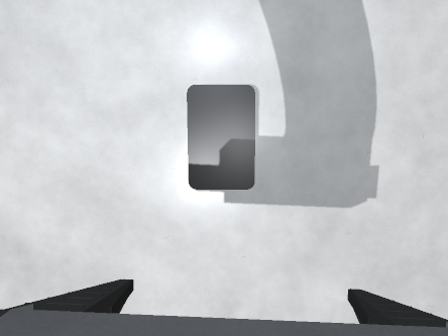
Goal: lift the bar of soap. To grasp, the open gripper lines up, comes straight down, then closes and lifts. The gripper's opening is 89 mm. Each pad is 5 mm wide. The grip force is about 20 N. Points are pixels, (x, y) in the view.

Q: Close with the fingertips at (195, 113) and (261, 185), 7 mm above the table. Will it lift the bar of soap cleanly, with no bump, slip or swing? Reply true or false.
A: false
